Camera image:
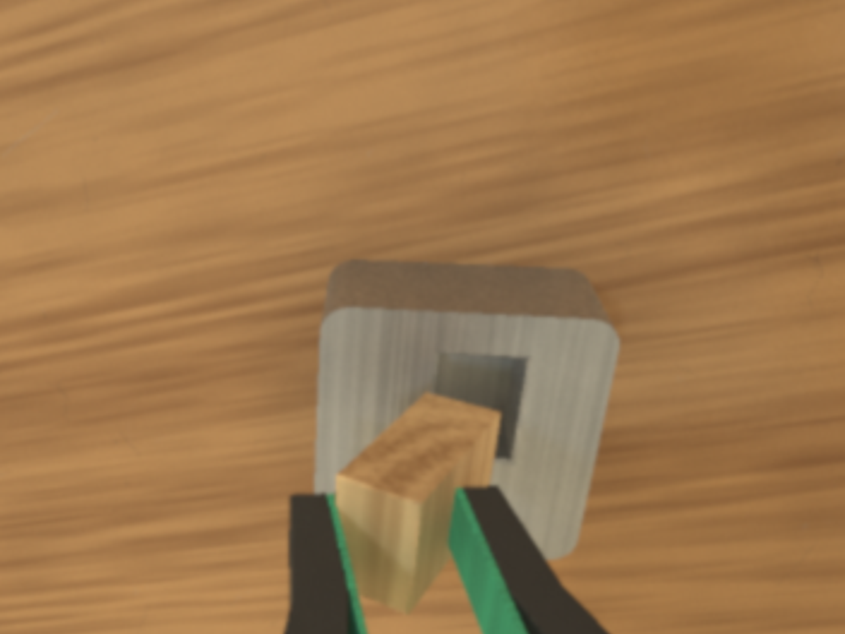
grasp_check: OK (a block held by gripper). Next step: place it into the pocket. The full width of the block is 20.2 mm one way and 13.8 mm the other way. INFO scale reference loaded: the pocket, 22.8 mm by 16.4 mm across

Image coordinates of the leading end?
[456, 450]
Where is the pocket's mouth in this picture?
[476, 409]
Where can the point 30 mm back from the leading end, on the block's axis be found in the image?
[388, 527]
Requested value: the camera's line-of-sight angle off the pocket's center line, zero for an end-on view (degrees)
31°
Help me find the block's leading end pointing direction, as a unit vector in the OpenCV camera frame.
[0.56, -0.33, 0.76]
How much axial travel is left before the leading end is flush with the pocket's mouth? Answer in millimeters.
13 mm
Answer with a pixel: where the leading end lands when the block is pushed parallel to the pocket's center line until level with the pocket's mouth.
[452, 415]
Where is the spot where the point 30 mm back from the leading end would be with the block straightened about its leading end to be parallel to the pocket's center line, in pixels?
[470, 558]
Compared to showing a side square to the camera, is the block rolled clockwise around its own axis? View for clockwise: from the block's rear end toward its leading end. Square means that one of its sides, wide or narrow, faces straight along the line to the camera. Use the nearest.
No
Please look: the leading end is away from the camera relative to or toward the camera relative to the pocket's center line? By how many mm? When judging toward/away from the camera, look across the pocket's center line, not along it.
Away, 1 mm
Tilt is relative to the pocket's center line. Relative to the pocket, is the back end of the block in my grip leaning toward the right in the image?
No
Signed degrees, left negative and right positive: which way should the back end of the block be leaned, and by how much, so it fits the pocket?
+23°
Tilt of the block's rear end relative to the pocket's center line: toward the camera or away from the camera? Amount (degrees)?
Toward, 11°
